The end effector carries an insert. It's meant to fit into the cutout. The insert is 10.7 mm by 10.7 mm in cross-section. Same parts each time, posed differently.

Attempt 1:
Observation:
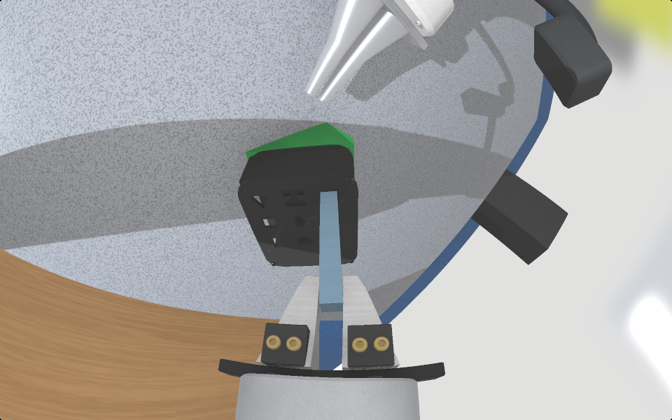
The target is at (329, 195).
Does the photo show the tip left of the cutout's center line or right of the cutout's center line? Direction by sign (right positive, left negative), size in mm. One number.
0
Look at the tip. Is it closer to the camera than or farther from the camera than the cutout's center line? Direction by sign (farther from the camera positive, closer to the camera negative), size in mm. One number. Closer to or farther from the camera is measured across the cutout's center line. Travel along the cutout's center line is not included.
0
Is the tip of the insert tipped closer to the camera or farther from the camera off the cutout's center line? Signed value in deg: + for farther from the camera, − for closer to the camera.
0
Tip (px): (329, 197)
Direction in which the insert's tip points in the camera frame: [-0.03, -0.70, 0.71]

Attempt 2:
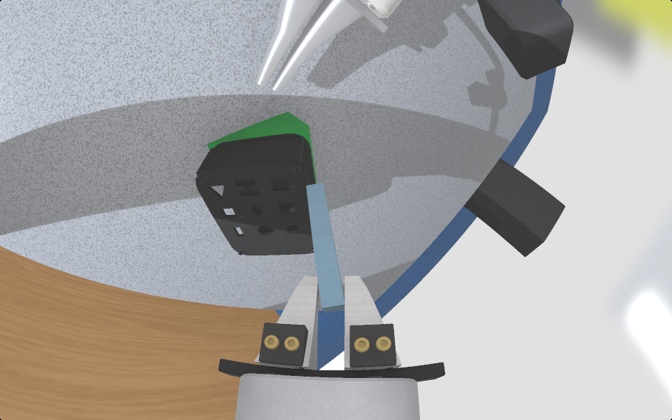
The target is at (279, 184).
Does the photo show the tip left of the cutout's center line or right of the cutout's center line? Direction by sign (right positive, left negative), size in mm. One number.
24
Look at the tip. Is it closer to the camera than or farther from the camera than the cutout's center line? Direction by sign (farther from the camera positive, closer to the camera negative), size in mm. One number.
-6
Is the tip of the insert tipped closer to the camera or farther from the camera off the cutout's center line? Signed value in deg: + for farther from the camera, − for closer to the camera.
-4
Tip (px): (316, 189)
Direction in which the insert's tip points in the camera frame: [-0.16, -0.79, 0.60]

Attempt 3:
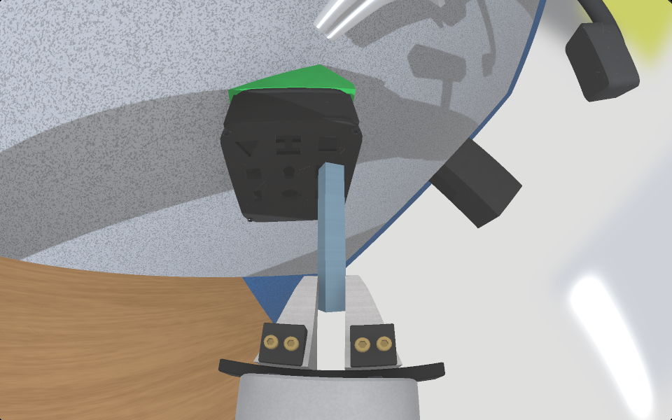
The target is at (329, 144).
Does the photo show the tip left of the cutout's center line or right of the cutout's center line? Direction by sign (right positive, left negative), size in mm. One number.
-1
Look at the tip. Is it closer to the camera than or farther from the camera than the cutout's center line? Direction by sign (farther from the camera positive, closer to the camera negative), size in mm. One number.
3
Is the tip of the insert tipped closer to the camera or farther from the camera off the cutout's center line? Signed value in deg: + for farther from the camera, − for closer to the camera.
-17
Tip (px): (330, 167)
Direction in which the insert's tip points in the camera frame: [-0.01, -0.97, 0.26]

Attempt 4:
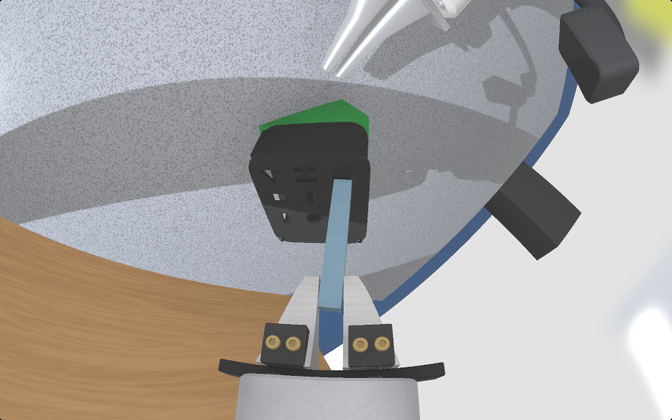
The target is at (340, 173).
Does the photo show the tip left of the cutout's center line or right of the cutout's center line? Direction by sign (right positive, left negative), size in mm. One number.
2
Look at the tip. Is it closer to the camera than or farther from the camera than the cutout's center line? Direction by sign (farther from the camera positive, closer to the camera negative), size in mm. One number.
0
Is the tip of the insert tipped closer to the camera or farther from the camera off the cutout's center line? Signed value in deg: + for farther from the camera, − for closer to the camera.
-6
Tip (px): (343, 185)
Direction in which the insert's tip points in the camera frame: [0.10, -0.83, 0.55]

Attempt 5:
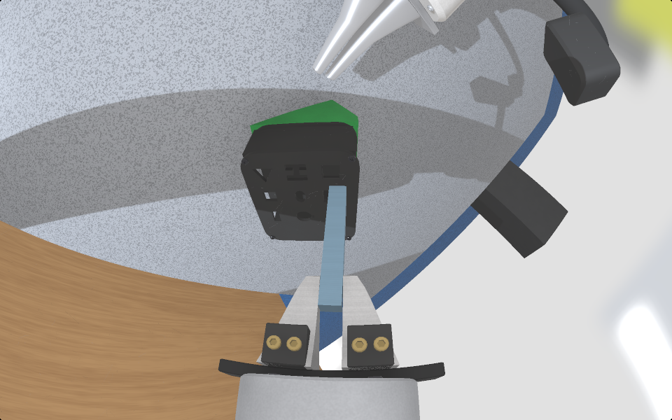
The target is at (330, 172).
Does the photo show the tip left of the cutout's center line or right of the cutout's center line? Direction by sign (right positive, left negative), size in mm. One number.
5
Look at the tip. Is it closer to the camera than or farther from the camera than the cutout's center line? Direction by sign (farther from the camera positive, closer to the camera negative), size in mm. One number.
4
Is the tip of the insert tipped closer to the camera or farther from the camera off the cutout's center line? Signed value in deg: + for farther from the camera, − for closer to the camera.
0
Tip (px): (338, 191)
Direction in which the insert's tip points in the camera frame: [0.05, -0.76, 0.64]

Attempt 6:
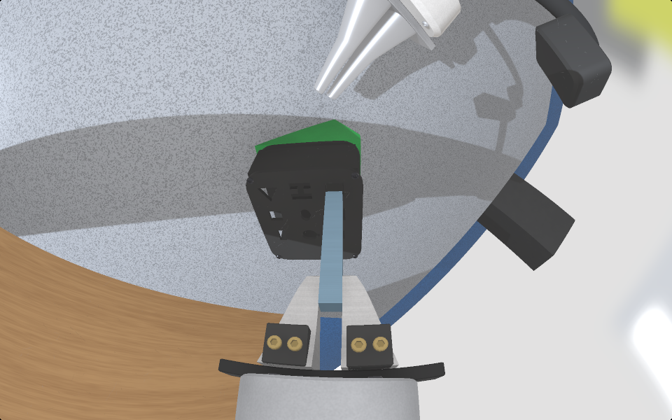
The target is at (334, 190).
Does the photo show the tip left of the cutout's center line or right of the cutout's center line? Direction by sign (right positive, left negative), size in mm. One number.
0
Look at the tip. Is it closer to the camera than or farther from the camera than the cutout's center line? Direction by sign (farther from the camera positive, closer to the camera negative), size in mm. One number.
0
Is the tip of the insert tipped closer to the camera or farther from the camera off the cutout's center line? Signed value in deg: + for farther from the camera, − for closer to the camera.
0
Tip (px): (334, 197)
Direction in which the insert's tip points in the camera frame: [0.02, -0.71, 0.71]
